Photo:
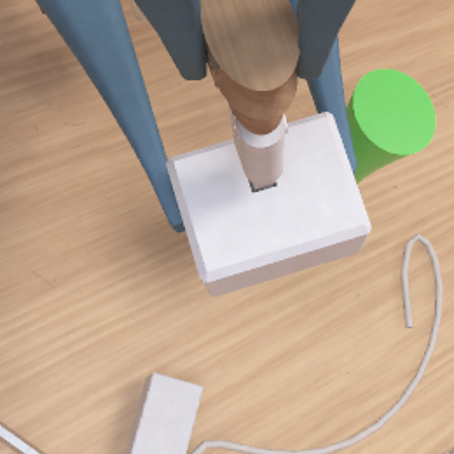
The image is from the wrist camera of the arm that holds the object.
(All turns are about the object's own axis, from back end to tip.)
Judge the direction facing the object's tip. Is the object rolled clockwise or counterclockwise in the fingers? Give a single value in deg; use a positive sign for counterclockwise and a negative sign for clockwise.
-18
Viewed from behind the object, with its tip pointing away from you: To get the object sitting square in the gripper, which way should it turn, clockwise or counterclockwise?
clockwise
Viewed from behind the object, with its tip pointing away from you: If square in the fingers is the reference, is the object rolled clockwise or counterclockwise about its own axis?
counterclockwise
